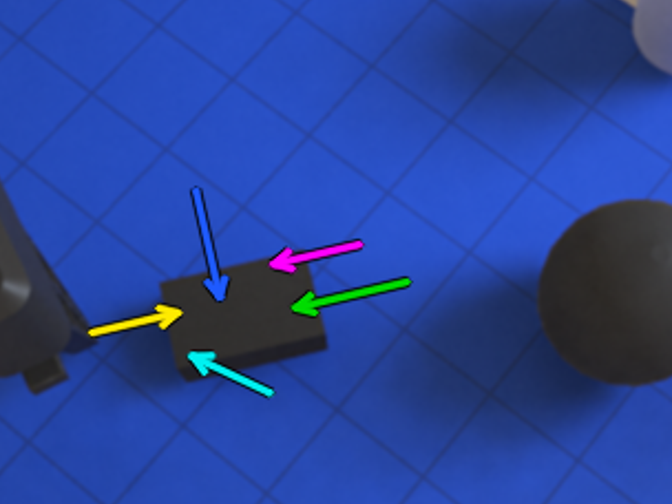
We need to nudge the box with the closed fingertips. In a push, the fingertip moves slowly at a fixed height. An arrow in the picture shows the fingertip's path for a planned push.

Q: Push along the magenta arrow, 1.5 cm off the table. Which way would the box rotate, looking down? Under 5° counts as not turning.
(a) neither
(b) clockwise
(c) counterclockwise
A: c

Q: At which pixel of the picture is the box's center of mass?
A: [245, 316]

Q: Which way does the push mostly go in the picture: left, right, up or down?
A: left

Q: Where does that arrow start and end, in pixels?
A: From [359, 244] to [273, 264]
